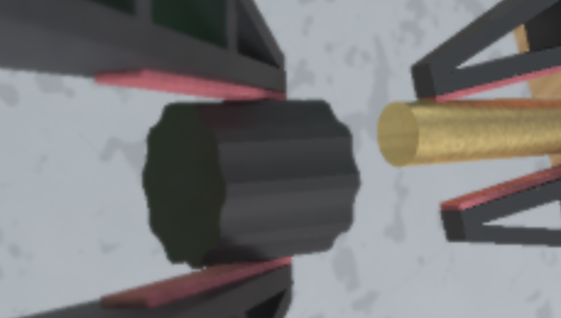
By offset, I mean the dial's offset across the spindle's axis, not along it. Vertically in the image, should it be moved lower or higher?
Higher
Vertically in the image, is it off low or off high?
Low
